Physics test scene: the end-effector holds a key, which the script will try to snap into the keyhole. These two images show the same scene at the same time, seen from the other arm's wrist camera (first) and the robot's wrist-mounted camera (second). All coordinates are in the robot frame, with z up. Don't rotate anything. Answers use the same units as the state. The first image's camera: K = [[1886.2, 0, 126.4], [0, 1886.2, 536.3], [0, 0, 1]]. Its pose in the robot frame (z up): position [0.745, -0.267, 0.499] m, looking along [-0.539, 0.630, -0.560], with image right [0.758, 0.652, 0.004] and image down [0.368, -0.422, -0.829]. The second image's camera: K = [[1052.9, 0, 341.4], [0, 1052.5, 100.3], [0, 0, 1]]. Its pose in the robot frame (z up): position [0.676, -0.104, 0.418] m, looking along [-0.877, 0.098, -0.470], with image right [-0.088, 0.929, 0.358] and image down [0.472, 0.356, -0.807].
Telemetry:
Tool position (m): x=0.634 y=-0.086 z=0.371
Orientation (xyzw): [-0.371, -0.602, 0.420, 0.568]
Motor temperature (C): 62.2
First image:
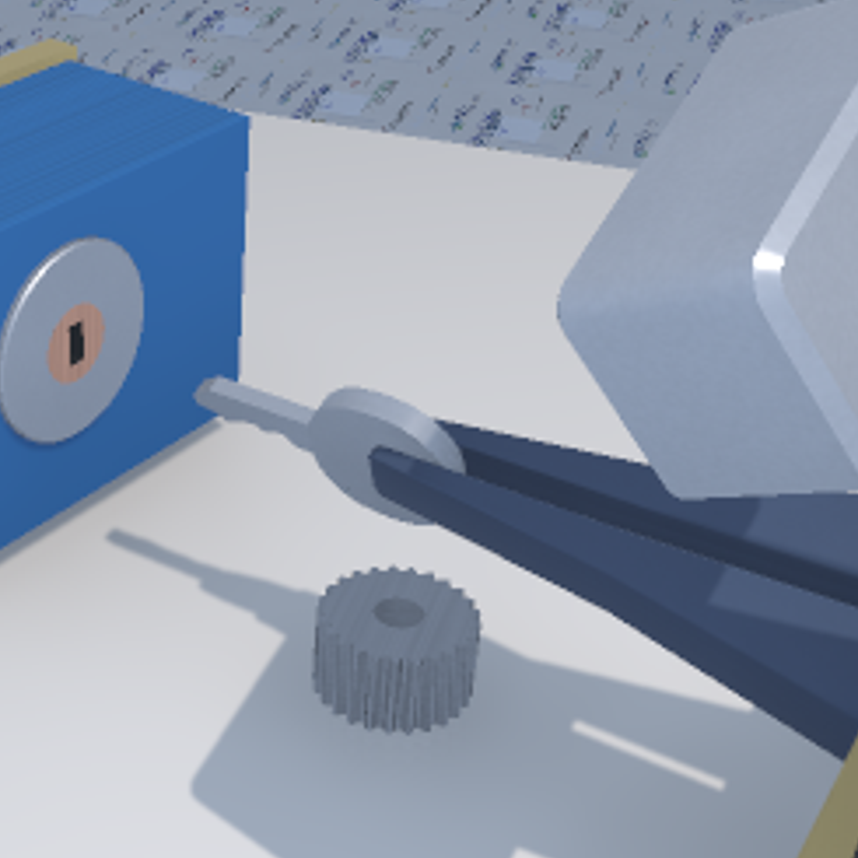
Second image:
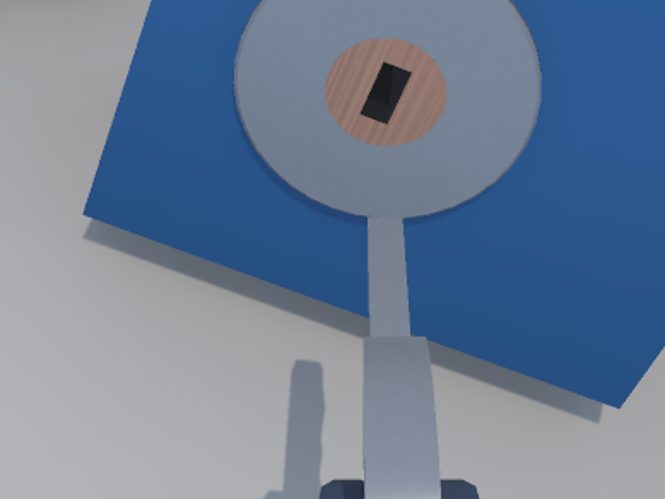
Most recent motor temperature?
62.2 C
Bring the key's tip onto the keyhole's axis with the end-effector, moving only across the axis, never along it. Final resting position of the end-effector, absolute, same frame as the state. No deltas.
x=0.634 y=-0.087 z=0.371
